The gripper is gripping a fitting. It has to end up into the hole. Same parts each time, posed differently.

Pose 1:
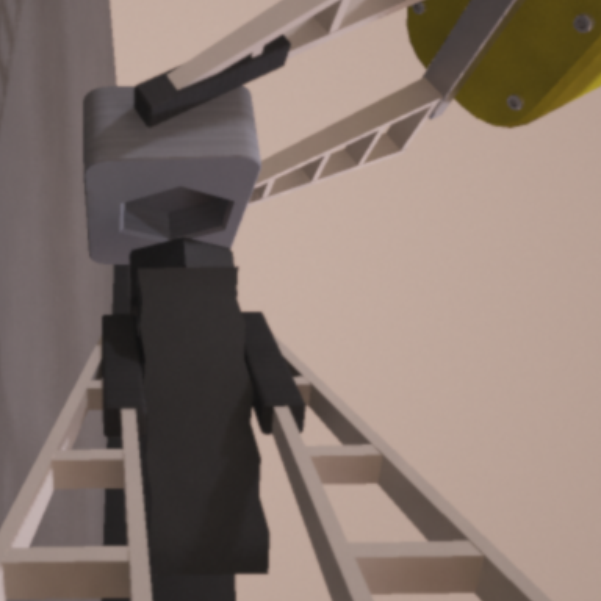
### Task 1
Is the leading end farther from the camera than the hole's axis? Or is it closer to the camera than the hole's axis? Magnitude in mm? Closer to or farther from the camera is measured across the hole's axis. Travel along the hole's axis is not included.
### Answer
0.0 mm

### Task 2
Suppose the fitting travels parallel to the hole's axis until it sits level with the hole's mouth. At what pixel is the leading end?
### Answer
(174, 217)

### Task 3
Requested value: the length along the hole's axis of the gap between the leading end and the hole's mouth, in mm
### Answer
11.8

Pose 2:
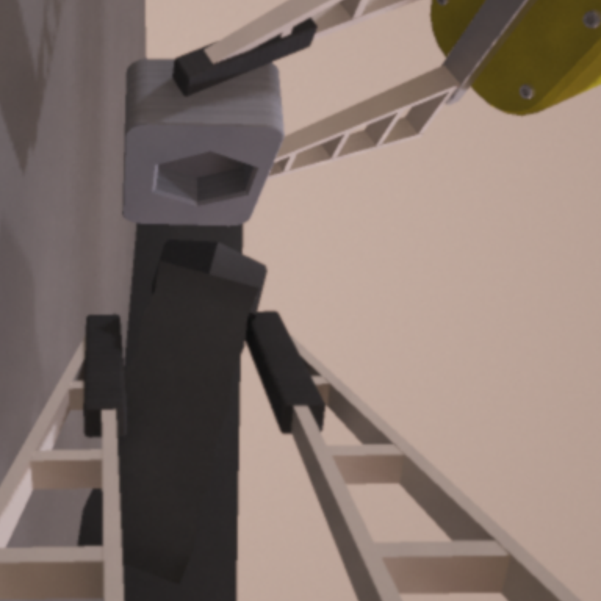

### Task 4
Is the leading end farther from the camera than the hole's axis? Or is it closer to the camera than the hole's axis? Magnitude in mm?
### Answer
14.4 mm closer

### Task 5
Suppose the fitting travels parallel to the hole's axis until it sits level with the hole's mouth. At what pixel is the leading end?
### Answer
(211, 154)

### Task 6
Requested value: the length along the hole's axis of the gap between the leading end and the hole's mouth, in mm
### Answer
30.3

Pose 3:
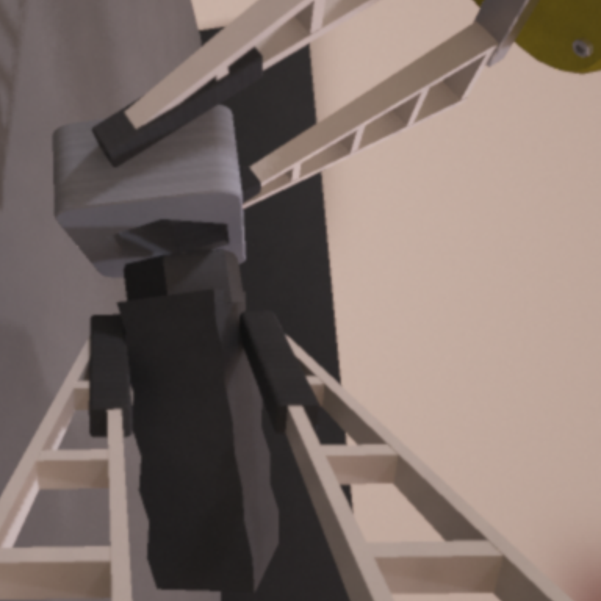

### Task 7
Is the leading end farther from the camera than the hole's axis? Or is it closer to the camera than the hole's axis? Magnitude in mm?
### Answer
0.6 mm farther

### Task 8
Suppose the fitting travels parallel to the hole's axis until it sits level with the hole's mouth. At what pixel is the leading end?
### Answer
(178, 240)

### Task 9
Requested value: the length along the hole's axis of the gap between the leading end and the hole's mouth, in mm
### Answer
4.4

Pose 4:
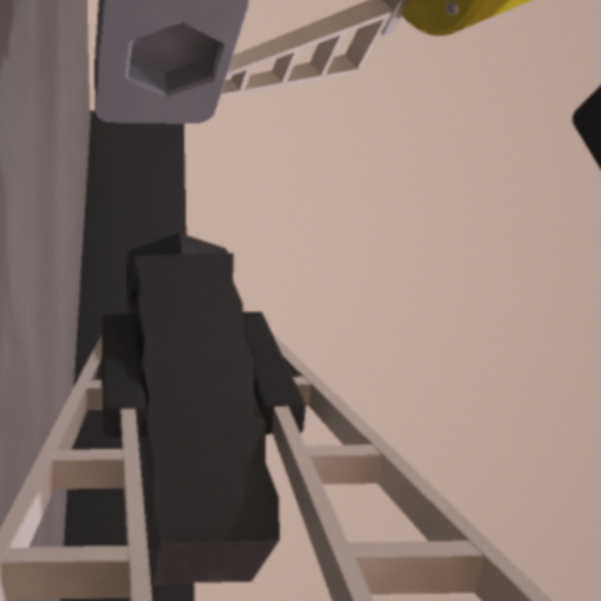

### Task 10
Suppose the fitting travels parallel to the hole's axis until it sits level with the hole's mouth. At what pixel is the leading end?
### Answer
(158, 62)

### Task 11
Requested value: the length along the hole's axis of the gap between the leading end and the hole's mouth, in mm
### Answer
67.9

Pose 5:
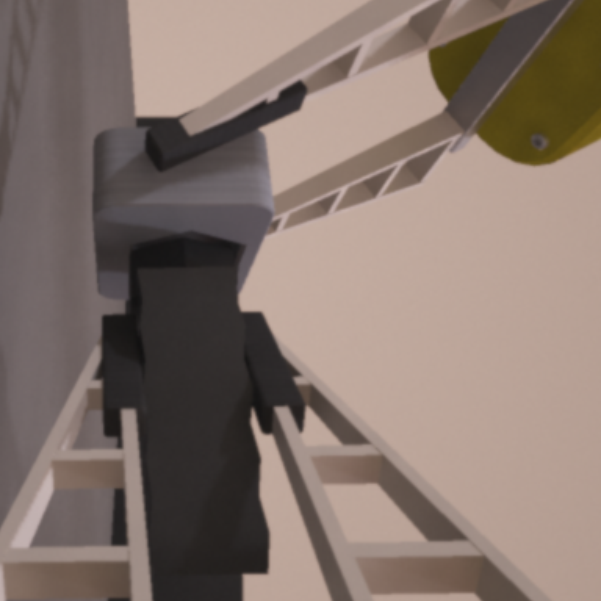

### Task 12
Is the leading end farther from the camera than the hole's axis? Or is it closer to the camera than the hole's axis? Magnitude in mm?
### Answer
2.1 mm closer

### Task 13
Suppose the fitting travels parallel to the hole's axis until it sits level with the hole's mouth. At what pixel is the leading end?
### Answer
(177, 255)

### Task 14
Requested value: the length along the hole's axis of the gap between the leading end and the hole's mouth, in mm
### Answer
1.2

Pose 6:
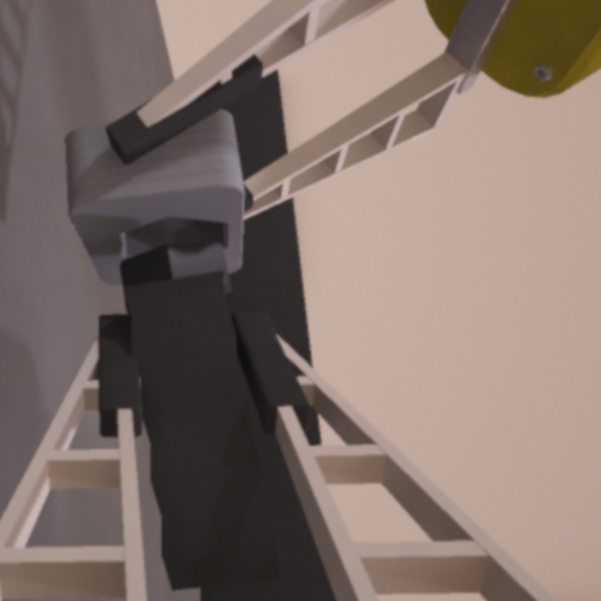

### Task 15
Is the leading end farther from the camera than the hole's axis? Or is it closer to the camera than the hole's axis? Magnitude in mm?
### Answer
5.4 mm closer

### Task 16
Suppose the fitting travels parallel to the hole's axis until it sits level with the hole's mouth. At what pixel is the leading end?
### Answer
(170, 234)

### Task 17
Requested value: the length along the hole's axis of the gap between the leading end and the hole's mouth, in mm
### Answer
6.7

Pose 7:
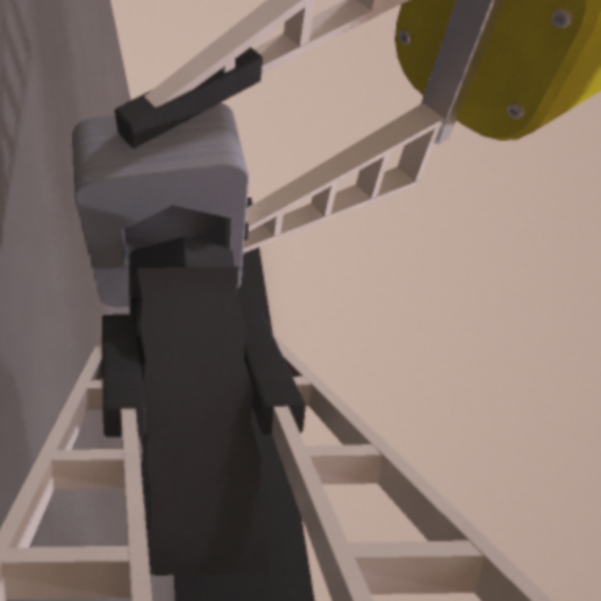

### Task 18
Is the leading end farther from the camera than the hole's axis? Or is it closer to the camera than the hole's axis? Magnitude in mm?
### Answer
2.1 mm closer

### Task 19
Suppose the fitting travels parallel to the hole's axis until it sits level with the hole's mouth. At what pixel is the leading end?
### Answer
(174, 238)

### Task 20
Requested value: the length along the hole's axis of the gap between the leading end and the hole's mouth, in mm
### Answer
6.5
